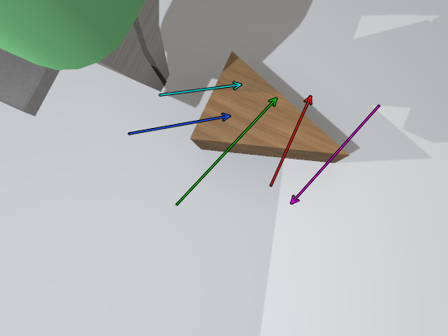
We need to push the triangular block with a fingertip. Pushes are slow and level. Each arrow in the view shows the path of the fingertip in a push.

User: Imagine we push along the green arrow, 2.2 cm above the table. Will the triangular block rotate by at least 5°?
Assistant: Yes
